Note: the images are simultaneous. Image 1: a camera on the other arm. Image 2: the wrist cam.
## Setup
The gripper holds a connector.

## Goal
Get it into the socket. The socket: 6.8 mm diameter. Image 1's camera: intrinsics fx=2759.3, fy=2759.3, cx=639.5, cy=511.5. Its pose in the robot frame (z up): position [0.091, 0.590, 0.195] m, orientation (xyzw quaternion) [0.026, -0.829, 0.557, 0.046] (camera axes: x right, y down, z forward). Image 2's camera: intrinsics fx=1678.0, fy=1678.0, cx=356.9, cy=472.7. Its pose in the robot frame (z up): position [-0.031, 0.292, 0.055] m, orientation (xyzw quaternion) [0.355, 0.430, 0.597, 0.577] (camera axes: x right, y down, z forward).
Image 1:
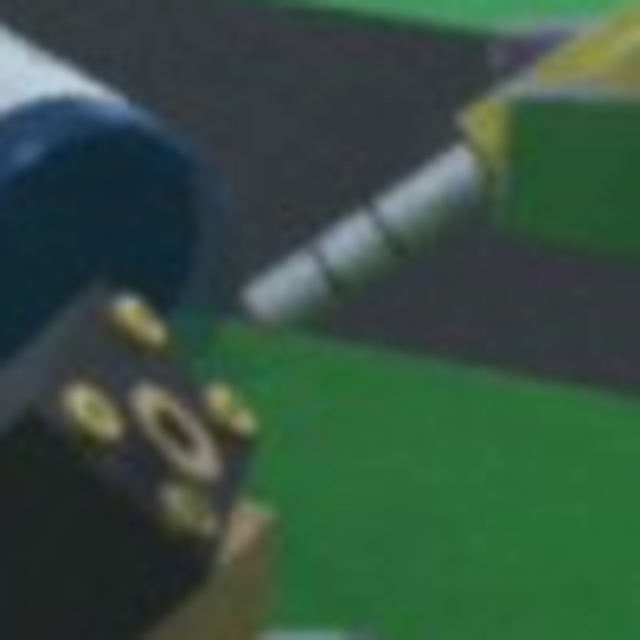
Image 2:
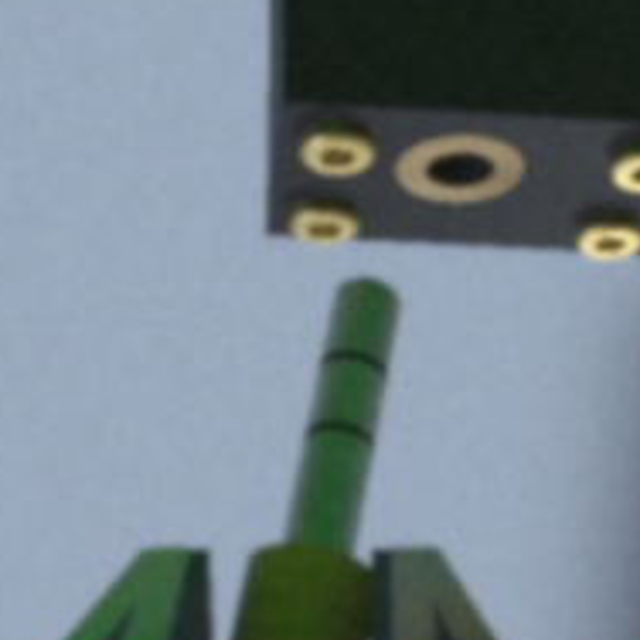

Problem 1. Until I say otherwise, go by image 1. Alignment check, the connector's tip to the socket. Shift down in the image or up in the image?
Down

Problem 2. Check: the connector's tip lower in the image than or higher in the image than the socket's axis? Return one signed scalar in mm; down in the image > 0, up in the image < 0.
-3

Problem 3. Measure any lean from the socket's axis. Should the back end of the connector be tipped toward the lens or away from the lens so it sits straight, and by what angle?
Toward the lens, 12°

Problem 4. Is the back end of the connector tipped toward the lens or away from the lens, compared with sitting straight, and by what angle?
Away from the lens, 12°

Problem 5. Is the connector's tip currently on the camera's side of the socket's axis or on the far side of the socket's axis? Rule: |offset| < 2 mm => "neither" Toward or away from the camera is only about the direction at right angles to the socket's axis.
Far side

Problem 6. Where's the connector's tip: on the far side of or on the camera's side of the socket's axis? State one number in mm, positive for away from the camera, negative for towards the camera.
8
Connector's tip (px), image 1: [255, 319]
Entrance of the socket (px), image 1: [175, 431]
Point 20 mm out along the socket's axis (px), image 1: [312, 312]
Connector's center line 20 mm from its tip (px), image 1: [410, 215]
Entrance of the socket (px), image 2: [460, 169]
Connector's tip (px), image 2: [369, 291]
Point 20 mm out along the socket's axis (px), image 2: [465, 362]
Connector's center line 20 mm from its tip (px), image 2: [333, 474]
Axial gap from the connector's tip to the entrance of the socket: 12 mm
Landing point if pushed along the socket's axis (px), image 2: [368, 175]
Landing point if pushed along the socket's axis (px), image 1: [174, 390]
